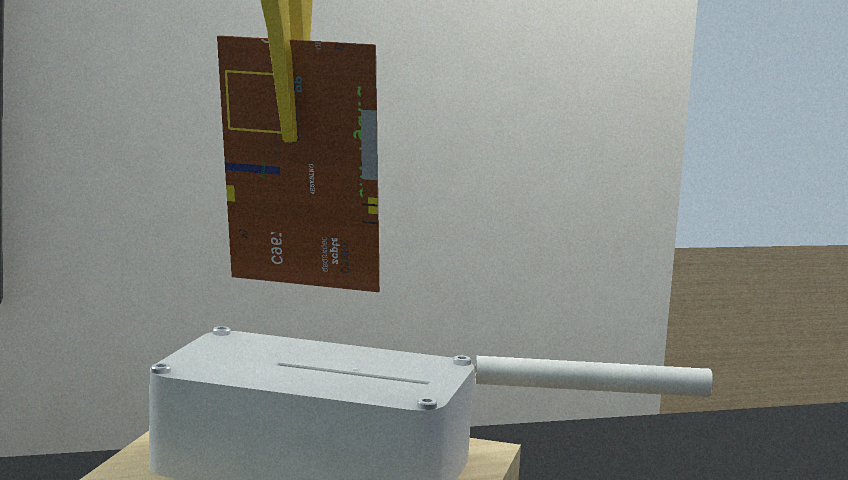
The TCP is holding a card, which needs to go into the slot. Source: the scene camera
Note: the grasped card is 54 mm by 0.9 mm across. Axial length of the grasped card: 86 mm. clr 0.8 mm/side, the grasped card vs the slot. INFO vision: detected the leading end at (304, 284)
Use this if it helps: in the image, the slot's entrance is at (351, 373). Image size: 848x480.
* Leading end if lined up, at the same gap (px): (355, 285)
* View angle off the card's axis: 67 degrees
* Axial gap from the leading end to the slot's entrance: 32 mm

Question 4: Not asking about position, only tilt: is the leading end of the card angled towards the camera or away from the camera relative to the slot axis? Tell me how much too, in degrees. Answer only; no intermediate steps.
10 degrees away
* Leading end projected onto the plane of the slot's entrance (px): (301, 372)

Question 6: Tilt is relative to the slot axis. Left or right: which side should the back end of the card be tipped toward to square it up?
Right

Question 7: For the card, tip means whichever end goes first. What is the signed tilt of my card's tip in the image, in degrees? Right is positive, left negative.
4°
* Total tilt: 11 degrees
